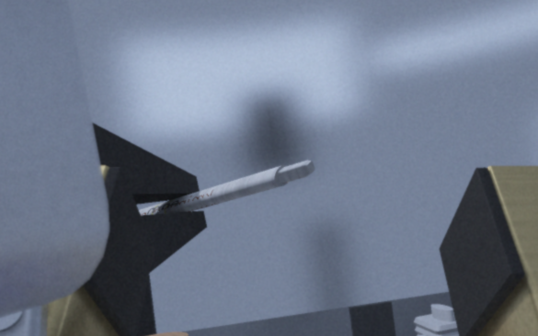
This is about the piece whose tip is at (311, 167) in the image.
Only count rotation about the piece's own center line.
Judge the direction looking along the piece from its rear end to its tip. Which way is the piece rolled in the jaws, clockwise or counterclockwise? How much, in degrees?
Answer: 20° clockwise
